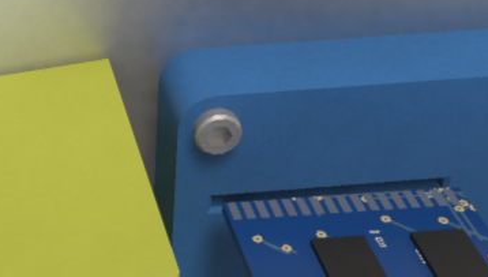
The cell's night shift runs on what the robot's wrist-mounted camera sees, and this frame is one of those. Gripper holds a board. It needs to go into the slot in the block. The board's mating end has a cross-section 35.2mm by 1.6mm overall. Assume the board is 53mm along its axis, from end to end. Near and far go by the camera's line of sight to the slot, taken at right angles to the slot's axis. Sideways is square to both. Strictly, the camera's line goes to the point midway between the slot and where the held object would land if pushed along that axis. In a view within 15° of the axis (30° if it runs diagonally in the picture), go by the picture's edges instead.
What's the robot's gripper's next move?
Shift the board 1.2 mm left and 2.2 mm to the far side. Then guide it straight in.

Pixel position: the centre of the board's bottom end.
(340, 198)

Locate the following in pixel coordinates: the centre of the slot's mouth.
(329, 195)

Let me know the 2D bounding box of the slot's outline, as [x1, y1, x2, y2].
[211, 180, 446, 210]

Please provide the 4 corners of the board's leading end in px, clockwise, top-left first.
(222, 201), (458, 186), (456, 195), (221, 210)

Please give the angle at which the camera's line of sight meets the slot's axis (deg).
43

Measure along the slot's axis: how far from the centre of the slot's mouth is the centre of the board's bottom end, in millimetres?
3.9 mm

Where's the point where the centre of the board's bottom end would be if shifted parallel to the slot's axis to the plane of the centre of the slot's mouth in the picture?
(330, 181)
